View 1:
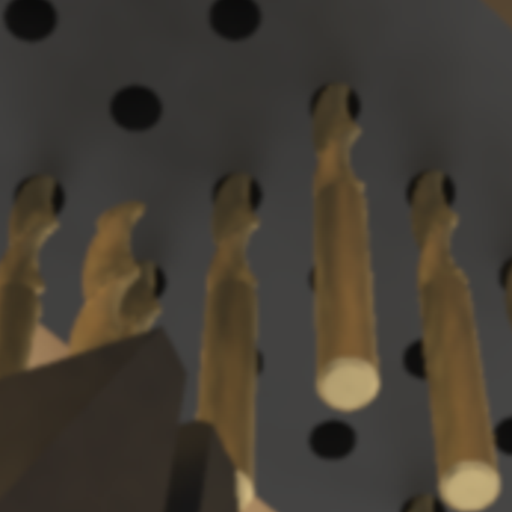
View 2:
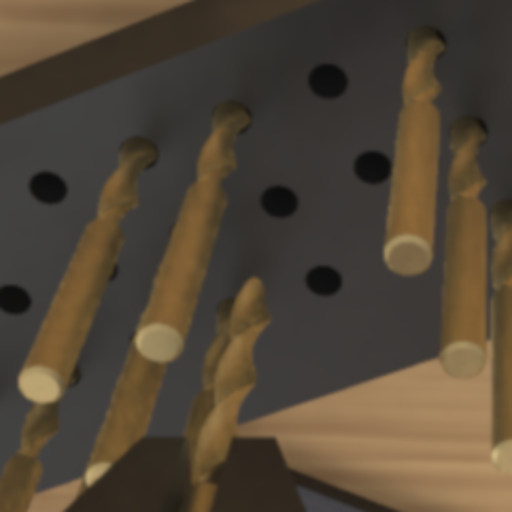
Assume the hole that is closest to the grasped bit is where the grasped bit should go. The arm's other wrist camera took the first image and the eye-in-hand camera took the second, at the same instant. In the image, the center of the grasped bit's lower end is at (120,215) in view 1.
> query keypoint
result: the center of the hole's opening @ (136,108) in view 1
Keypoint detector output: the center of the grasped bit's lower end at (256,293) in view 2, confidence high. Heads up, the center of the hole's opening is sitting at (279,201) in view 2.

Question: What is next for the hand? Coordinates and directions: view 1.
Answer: It's lined up and straight, so slide it straight in.
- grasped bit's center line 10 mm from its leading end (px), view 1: (109,288)
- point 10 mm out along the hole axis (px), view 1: (126,167)
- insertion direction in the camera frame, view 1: [-0.09, -0.36, 0.93]
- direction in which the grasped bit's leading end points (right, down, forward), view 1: [-0.09, -0.36, 0.93]
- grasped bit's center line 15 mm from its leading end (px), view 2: (233,388)
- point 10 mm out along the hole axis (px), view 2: (267,252)
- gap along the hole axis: 1.73 cm
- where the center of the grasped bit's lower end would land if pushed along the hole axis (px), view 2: (278,202)
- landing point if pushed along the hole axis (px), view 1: (137,109)
